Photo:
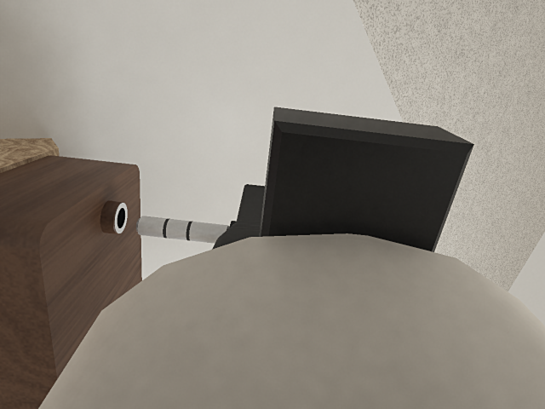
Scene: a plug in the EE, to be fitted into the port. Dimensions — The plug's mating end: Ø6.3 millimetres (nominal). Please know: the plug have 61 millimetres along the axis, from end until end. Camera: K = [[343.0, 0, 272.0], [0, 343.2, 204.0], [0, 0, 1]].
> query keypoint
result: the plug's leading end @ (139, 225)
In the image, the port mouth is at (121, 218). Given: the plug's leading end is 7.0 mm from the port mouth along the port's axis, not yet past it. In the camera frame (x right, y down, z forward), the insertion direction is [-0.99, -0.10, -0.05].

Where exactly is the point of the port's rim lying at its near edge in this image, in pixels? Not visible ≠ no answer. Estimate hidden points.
(117, 217)
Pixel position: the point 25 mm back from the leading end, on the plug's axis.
(214, 233)
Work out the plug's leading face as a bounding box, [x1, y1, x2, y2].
[136, 218, 141, 231]
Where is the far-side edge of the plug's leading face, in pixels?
(141, 225)
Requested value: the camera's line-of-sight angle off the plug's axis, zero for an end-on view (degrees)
68°
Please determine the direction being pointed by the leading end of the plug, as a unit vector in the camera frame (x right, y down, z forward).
[-0.99, -0.11, 0.02]
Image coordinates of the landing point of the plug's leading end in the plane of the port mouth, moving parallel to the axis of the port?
(117, 222)
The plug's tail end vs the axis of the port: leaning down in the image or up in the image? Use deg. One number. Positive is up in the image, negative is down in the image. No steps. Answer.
-1
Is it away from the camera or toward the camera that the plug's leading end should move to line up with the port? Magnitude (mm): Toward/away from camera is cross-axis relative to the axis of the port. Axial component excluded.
away, 2.8 mm
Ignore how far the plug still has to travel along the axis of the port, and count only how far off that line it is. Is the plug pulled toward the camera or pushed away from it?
pulled
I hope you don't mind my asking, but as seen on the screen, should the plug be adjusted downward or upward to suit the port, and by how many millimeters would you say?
Upward, 1.7 mm
